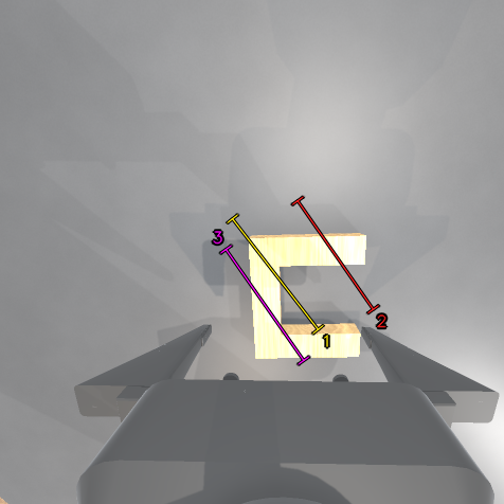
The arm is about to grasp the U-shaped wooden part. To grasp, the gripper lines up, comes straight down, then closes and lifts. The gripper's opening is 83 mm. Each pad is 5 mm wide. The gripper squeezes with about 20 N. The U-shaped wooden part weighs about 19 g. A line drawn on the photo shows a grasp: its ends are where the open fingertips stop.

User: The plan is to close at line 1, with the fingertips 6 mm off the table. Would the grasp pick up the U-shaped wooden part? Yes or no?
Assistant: No
